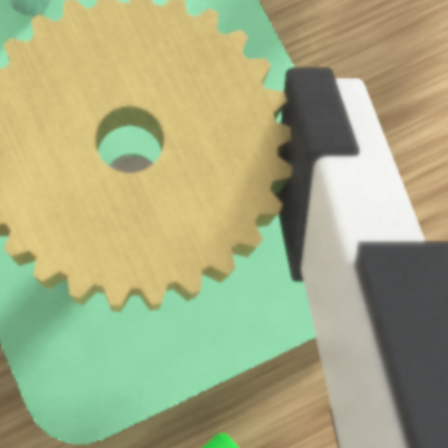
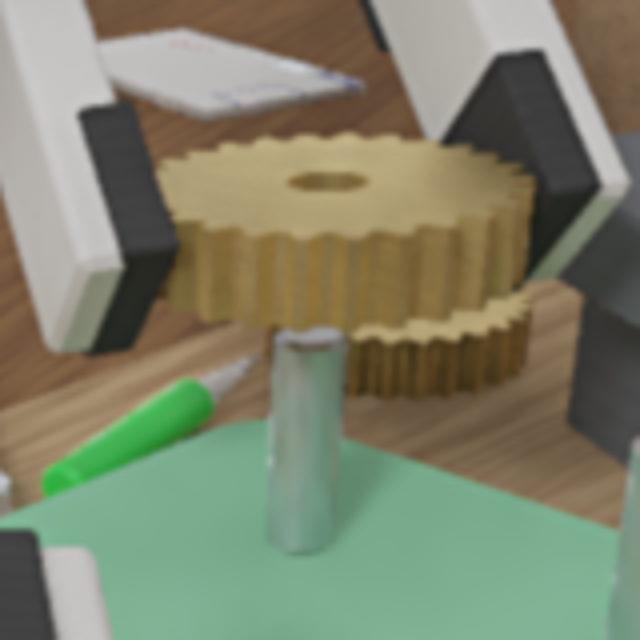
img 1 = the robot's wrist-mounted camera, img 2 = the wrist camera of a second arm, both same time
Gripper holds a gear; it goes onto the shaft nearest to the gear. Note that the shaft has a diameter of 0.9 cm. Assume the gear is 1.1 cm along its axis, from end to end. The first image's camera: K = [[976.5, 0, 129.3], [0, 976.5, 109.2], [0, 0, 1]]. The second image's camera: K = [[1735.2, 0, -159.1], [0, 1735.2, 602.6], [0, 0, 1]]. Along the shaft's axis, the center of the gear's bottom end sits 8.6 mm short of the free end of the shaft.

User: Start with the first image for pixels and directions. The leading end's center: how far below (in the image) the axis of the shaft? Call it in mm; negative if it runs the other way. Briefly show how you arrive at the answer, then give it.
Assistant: Leading end at (129, 157), shaft at (131, 179)
Gap along the axis ≈ 8.6 mm
Pushed straight on, it lands at (129, 170)
Its miss has a component of 8.8 px up in the image
Scale that way ≈ 6.06 px/mm
Offset = 8.8 / 6.06 = 1.5 mm
Answer: -1.5
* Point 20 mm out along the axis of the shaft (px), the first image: (131, 147)
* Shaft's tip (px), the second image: (311, 332)
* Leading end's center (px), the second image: (323, 269)
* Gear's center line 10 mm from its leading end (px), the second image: (327, 189)
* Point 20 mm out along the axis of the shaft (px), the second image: (320, 175)
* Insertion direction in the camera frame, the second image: [0.08, 0.88, 0.48]
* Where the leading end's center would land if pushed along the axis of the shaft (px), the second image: (319, 335)
